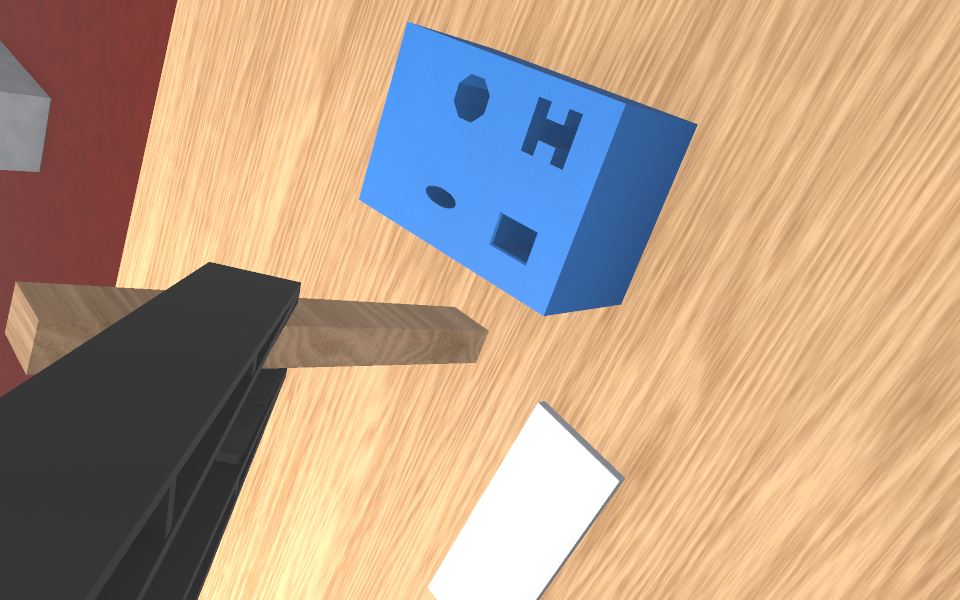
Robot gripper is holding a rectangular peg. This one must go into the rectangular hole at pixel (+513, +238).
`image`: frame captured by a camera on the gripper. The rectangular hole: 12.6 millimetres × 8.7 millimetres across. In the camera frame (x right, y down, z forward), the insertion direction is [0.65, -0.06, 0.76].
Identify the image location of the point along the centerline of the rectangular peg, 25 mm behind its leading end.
(382, 333)
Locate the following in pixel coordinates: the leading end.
(465, 334)
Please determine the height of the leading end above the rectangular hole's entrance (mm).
26.8
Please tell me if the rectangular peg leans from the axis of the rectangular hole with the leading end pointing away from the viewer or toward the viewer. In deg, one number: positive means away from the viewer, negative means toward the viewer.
-1.4
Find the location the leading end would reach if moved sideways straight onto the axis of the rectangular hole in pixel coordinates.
(444, 238)
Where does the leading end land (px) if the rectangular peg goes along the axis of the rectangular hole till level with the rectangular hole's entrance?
(533, 323)
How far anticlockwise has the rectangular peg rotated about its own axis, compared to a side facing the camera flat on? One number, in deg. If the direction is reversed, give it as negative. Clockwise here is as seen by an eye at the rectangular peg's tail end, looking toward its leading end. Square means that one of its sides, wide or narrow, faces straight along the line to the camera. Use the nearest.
-27.2
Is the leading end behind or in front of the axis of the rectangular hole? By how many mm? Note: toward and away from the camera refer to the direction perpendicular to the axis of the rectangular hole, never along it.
4.2 mm in front
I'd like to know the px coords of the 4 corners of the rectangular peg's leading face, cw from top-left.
(454, 306), (488, 330), (475, 362), (442, 337)
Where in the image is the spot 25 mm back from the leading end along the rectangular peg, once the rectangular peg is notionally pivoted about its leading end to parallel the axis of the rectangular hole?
(384, 347)
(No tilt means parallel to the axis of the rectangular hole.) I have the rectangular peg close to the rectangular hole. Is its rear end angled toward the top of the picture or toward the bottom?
Top
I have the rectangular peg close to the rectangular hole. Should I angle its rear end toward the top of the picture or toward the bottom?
Bottom
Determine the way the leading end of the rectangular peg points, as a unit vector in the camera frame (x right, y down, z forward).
[0.67, 0.06, 0.74]
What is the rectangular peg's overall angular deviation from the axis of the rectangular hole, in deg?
6.9
